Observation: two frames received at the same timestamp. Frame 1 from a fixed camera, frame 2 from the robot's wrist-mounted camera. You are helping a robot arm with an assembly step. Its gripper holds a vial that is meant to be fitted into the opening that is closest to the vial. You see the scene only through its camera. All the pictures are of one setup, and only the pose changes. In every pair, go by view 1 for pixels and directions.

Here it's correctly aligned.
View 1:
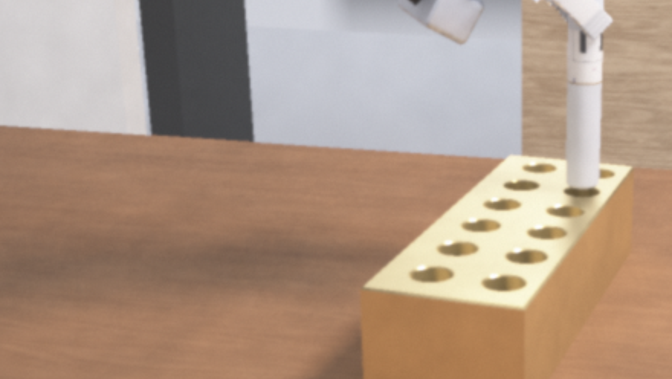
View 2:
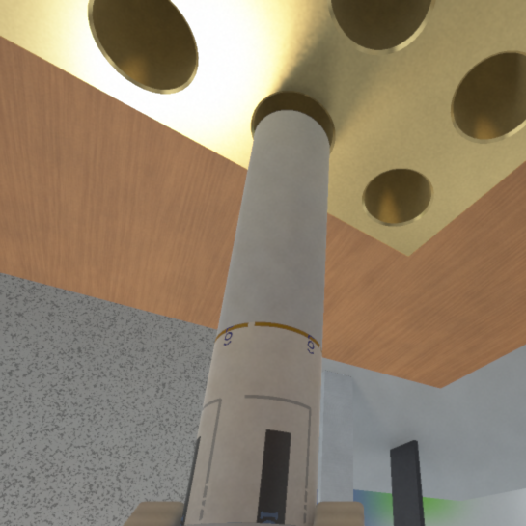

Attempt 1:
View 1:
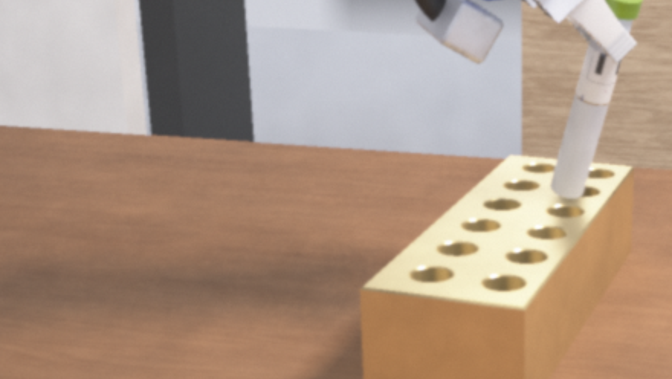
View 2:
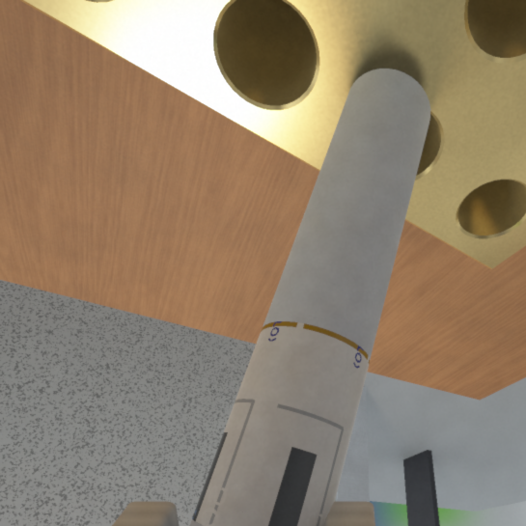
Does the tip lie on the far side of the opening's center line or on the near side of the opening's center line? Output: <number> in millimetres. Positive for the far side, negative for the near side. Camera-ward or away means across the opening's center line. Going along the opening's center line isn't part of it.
-6.8

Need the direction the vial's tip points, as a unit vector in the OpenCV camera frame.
[-0.25, 0.84, 0.49]
